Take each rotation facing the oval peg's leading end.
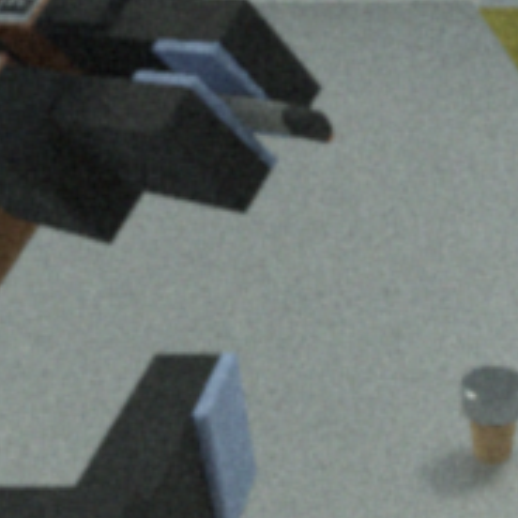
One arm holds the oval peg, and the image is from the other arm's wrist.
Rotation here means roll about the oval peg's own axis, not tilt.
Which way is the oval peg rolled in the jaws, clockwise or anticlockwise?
Anticlockwise
